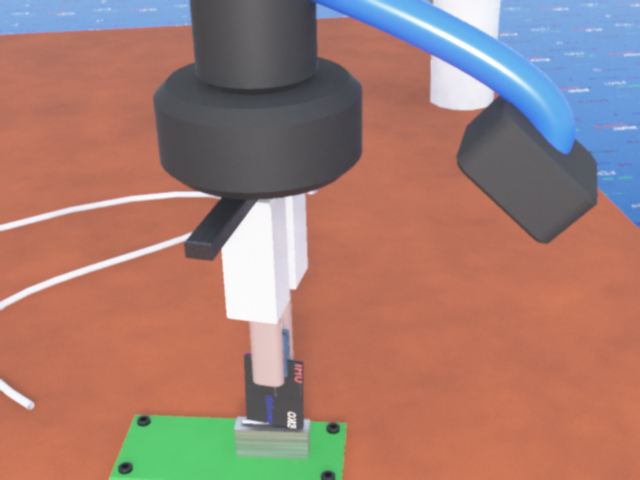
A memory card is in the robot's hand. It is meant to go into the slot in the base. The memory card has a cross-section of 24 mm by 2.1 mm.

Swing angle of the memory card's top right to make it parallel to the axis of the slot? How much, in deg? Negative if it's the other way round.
-0.9

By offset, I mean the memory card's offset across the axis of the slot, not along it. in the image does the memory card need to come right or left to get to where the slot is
left

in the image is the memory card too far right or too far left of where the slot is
too far right

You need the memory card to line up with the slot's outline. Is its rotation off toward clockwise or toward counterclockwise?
It's off toward clockwise.

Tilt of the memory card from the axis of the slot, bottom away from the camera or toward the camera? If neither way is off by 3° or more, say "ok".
ok

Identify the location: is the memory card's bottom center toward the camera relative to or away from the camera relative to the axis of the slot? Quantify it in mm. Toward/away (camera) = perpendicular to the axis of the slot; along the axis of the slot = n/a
0 mm
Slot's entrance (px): (272,424)
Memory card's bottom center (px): (275,423)
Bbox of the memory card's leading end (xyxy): [246, 417, 303, 429]
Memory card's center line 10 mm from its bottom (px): (274,403)
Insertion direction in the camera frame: [0.01, 0.89, 0.46]
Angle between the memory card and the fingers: 1.5°
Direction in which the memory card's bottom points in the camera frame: [0.00, 0.89, 0.45]

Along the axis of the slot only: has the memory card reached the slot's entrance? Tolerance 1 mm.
Yes
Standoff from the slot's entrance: 0 mm
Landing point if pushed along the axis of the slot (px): (275,424)
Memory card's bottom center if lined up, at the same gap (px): (272,424)
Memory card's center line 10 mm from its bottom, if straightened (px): (274,403)
